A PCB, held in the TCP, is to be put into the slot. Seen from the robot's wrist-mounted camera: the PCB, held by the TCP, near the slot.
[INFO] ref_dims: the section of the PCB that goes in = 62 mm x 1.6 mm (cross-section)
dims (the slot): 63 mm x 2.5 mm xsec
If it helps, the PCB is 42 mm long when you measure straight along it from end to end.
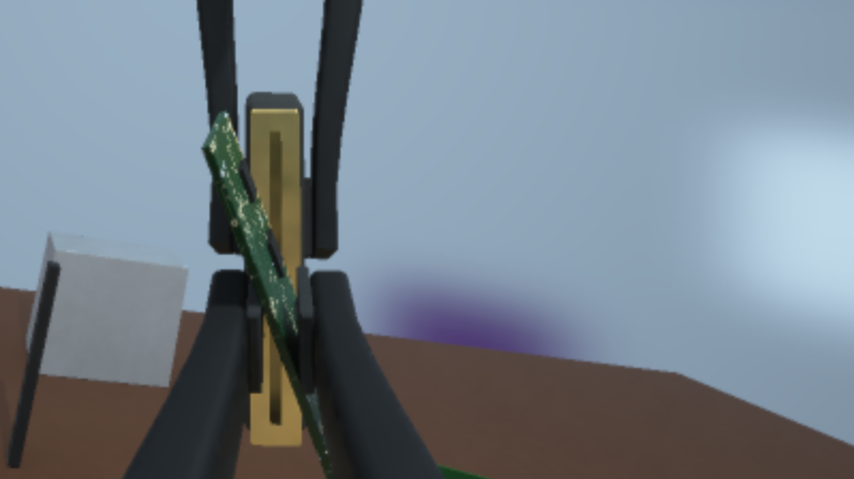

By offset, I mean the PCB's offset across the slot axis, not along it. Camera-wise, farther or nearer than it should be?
Nearer
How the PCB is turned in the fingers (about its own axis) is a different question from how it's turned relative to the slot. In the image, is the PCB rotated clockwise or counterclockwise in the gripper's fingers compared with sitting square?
counterclockwise
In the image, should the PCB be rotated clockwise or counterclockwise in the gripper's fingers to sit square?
clockwise
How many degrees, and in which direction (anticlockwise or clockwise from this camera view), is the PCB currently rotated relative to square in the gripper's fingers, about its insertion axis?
20°, anticlockwise
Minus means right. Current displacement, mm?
-0.9 mm
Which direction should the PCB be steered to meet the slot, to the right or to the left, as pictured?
It should be steered to the left.
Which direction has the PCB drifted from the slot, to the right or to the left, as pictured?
It has drifted to the right.
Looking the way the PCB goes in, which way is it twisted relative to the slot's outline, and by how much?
Counterclockwise, 21°
